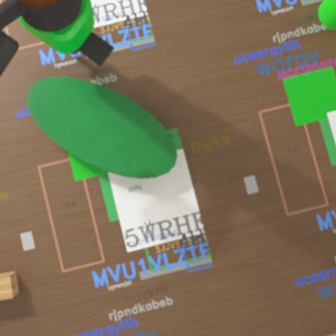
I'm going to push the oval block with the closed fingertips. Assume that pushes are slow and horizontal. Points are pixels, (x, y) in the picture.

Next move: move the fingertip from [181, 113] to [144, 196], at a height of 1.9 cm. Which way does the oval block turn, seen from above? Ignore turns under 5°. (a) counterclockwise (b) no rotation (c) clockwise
c
